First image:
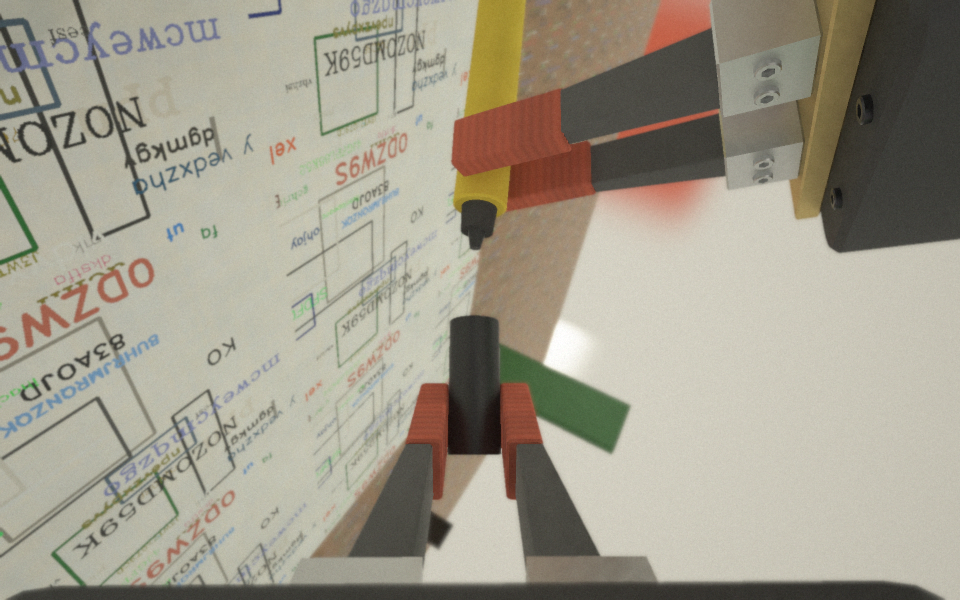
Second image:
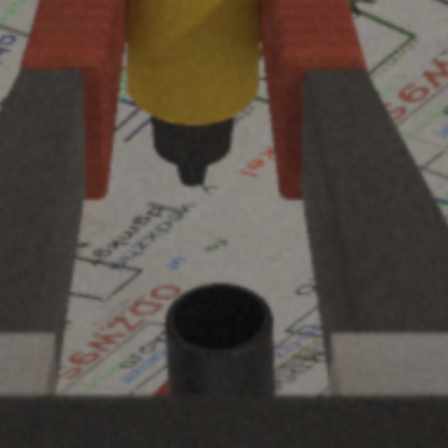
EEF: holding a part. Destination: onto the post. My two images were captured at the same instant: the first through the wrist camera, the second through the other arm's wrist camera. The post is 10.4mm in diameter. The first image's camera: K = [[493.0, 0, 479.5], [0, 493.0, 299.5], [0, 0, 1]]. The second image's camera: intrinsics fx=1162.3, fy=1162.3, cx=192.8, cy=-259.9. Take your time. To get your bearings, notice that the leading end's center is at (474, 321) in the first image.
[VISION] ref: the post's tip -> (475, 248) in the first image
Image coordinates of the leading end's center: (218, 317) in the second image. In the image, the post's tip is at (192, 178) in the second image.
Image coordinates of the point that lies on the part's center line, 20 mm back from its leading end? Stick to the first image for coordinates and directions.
(474, 394)
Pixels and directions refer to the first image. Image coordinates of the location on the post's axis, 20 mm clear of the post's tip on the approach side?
(467, 317)
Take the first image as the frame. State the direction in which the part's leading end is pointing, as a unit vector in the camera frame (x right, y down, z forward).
[0.00, -0.96, 0.28]
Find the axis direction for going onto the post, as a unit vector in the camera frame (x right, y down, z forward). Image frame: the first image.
[0.10, -0.95, 0.28]
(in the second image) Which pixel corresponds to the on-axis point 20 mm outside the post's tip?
(191, 313)
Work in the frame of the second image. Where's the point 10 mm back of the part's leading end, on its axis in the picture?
(221, 386)
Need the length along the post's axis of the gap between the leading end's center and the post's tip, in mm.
20.2
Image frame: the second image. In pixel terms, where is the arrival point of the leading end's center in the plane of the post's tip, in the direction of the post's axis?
(220, 180)
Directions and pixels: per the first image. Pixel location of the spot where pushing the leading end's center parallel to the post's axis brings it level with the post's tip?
(481, 252)
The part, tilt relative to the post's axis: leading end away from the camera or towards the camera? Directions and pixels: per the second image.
away
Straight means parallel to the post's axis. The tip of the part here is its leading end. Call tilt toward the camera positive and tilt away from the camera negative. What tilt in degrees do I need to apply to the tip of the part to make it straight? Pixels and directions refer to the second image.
+5°
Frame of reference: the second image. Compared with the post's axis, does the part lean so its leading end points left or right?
left
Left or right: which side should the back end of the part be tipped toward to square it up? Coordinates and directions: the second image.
Left
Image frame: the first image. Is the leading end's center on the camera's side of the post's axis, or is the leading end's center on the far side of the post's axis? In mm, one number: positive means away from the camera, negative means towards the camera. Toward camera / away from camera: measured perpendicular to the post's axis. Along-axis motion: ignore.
2.8
